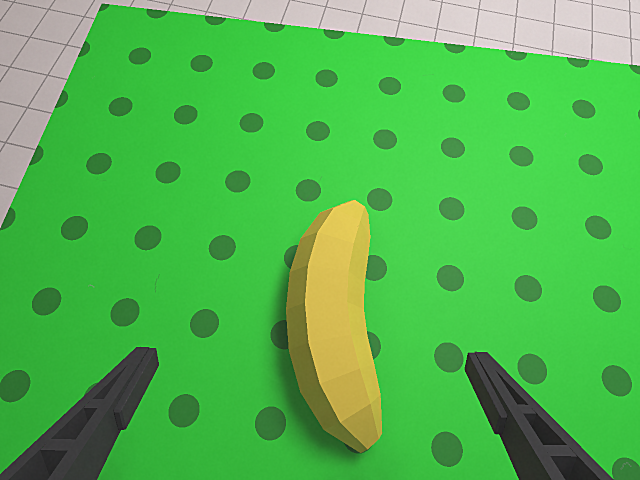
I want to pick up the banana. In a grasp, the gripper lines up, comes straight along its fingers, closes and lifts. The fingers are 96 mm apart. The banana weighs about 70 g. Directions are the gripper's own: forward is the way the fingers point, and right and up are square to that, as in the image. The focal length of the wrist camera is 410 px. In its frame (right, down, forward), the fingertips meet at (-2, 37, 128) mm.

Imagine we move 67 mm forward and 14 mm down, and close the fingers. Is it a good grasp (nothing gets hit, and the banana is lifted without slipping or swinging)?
Yes.
